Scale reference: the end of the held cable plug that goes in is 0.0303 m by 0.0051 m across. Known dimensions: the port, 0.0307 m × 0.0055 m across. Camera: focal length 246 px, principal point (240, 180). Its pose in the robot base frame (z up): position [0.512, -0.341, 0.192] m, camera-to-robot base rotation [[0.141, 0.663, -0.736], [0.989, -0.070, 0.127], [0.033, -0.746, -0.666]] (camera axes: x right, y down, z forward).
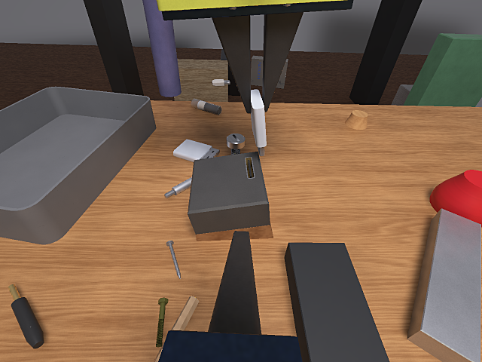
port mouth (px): (249, 167)
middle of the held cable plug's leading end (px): (259, 146)
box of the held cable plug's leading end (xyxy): [255, 137, 265, 156]
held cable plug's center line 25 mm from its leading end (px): (258, 124)
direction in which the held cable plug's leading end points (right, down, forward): [0.12, 0.70, 0.70]
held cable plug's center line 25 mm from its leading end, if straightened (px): (258, 123)
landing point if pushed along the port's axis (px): (260, 152)
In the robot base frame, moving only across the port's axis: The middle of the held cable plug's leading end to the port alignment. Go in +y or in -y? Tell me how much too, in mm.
14.1 mm -y
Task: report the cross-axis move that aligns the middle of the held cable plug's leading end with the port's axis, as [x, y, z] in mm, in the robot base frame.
[19.5, -14.1, -1.9]
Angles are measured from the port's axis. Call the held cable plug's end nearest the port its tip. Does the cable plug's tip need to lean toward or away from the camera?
It needs to lean toward the camera.
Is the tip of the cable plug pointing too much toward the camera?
No
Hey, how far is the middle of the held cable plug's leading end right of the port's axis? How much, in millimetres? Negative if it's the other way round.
11.7
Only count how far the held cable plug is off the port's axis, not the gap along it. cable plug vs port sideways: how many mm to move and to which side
11.7 mm, left
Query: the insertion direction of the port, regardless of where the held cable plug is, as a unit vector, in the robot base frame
[0.01, 0.15, -0.99]
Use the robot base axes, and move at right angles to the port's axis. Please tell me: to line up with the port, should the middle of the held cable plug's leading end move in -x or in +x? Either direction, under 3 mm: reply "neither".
+x
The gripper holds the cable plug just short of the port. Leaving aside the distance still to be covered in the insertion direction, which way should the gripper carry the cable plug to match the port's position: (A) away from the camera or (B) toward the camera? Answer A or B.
B
